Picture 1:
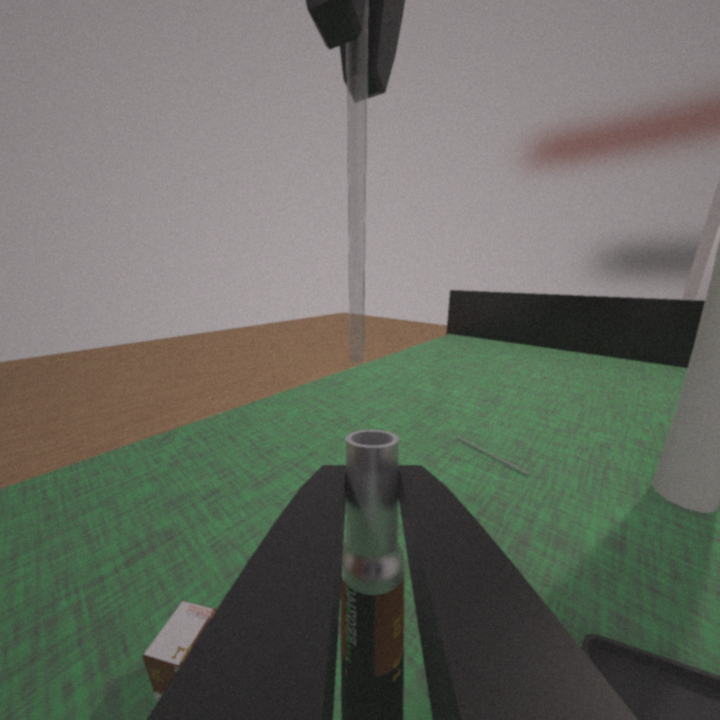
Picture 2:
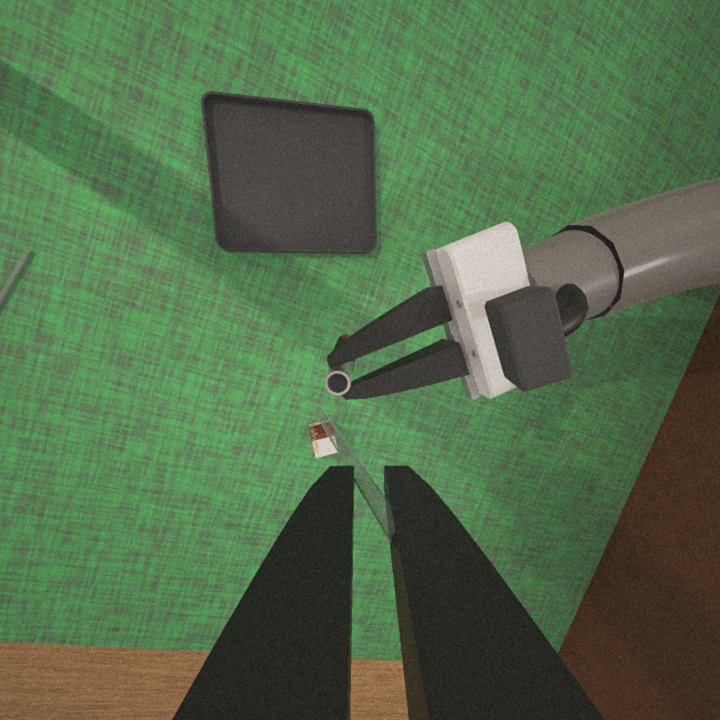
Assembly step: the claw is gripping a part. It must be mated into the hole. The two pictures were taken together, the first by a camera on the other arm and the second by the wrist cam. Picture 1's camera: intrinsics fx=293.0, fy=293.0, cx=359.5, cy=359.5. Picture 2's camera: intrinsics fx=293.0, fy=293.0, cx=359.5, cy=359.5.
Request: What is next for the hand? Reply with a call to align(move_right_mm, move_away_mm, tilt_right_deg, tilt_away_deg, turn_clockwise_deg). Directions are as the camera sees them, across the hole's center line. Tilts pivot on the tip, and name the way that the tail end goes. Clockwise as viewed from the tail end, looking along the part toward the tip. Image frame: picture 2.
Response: align(6.1, -10.4, -15, 12, 0)
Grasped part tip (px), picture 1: (356, 360)
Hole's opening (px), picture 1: (372, 437)
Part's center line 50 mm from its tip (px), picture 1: (356, 183)
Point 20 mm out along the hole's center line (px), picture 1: (372, 370)
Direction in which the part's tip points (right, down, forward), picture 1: [-0.01, 0.92, 0.39]
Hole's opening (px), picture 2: (337, 383)
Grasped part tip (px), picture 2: (319, 411)
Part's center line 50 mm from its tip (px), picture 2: (342, 447)
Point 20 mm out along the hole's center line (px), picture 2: (335, 395)
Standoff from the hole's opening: 22.2 mm
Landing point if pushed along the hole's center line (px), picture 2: (323, 396)
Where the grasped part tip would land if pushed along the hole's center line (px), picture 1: (356, 426)
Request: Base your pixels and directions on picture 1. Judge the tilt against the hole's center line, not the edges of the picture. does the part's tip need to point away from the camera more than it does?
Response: no
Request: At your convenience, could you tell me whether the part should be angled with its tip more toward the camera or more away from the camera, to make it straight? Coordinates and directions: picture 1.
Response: Toward
